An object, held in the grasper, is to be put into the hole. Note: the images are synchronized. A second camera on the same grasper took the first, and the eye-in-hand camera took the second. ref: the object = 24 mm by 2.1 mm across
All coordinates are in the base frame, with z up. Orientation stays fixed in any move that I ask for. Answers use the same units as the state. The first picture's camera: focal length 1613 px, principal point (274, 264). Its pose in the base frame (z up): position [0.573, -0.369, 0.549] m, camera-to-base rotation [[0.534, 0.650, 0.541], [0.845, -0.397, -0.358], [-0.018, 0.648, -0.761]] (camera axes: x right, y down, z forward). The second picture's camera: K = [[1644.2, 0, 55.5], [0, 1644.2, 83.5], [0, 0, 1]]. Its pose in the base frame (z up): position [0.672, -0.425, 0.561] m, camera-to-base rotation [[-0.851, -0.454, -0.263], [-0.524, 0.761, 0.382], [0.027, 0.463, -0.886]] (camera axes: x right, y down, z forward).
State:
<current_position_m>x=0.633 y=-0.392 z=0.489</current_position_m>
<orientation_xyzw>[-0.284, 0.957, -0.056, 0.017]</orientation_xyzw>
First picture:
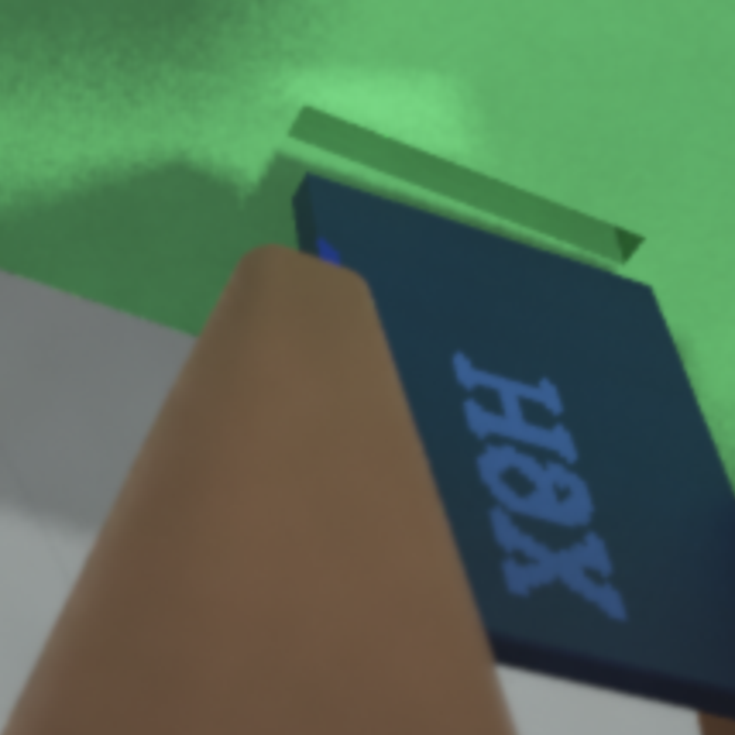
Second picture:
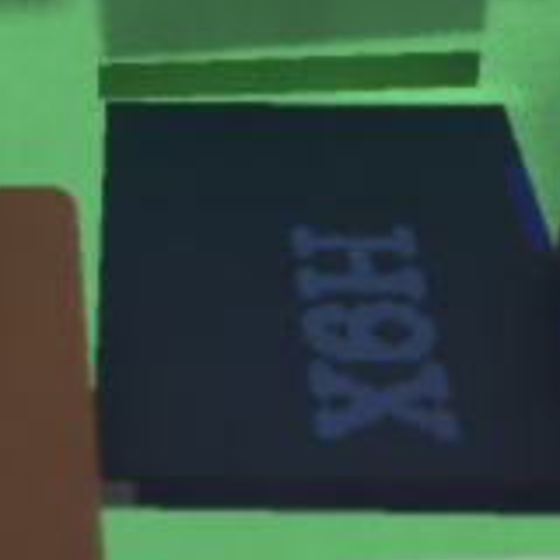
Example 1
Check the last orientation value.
[-0.284, 0.957, -0.056, 0.017]

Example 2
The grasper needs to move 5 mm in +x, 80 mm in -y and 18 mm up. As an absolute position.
x=0.638 y=-0.472 z=0.507

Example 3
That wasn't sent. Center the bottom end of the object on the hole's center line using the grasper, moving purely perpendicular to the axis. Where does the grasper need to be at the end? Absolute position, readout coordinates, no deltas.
x=0.633 y=-0.392 z=0.489
